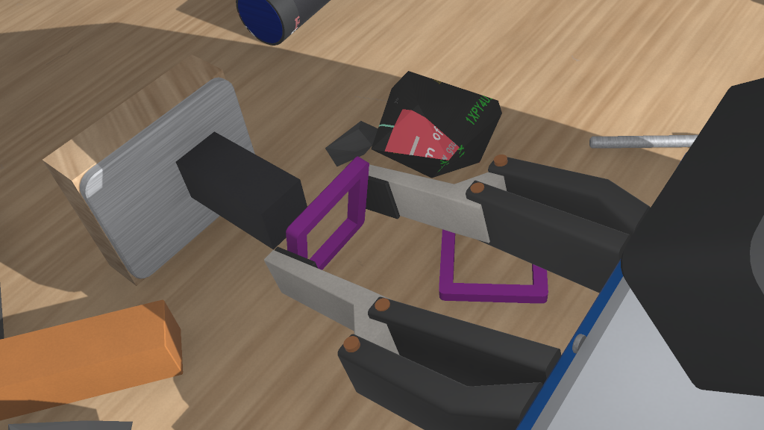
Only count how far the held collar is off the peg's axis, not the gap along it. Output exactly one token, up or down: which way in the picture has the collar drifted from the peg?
up

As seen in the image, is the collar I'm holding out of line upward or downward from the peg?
upward

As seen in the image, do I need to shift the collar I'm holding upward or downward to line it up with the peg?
downward

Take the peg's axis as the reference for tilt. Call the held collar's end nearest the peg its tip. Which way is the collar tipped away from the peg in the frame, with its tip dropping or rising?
rising

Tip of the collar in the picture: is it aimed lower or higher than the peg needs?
higher

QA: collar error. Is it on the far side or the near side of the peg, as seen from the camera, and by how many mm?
Far side, 4.1 mm

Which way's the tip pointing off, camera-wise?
Toward the camera.
